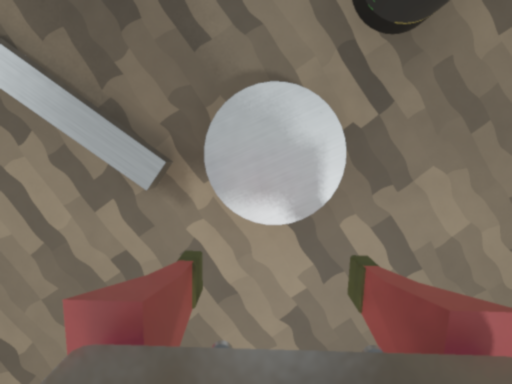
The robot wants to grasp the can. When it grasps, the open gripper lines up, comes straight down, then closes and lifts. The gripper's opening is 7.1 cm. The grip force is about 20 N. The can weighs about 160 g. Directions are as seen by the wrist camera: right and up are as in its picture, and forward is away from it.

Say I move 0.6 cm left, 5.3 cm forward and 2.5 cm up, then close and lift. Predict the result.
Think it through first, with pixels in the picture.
Open fingertips: (208, 211) and (312, 214)
Their height above the table: 1.7 cm
Way in: a finger hits the can at (323, 205).
Answer: A finger hits the can on the way in.

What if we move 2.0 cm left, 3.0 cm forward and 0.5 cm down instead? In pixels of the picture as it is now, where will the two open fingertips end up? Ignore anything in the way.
(180, 263) and (298, 266)

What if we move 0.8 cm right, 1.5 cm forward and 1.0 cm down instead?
(222, 281) and (352, 285)

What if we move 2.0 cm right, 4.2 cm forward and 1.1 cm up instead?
(247, 234) and (357, 237)

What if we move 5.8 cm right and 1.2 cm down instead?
(322, 296) and (467, 300)
